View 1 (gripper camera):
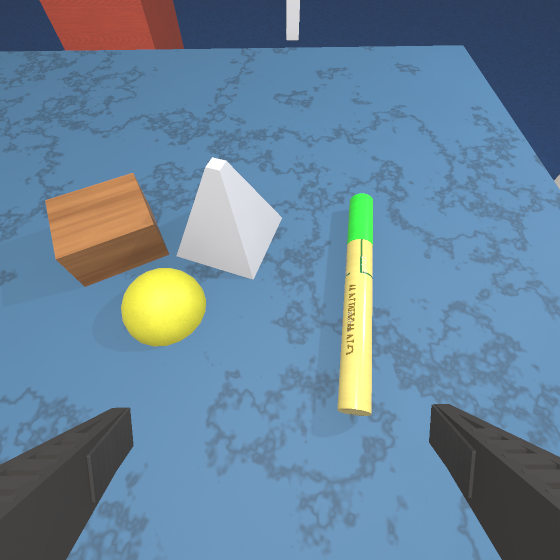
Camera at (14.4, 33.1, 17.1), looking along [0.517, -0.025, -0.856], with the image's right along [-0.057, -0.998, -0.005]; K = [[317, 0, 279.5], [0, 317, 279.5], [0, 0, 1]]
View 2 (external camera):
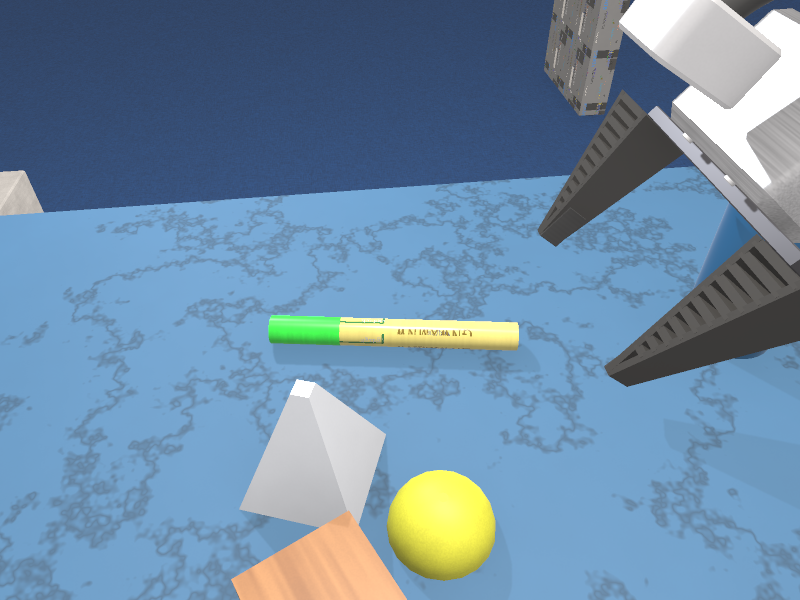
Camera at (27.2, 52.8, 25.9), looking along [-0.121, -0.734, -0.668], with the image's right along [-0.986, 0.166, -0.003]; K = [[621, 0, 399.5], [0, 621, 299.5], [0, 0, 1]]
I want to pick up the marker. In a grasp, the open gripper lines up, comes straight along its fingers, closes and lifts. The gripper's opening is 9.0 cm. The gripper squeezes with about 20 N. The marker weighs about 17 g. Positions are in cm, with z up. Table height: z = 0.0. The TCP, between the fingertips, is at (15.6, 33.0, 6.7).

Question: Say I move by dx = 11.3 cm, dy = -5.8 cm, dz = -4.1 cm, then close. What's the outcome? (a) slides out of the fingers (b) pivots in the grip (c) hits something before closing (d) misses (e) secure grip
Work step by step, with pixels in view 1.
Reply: Open fingertips: (290, 223) and (440, 221)
Their height above the table: 2.5 cm
Way in: clear.
Between the pads: nothing. They close 0.7 cm short of it.
Answer: d

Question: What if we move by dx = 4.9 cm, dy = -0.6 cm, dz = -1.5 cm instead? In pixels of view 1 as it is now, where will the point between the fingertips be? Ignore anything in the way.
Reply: (288, 302)

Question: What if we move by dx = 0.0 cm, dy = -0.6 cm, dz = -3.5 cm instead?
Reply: (297, 435)

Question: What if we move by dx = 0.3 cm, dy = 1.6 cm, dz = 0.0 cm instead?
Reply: (229, 417)

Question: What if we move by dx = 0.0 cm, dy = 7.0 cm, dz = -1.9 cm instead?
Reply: (80, 444)

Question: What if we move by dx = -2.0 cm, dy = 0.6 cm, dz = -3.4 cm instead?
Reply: (269, 499)

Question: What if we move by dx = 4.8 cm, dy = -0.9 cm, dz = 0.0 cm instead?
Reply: (297, 285)

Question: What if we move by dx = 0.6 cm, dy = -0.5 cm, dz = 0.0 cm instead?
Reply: (295, 404)

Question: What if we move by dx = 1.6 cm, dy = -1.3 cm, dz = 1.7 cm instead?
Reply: (324, 351)
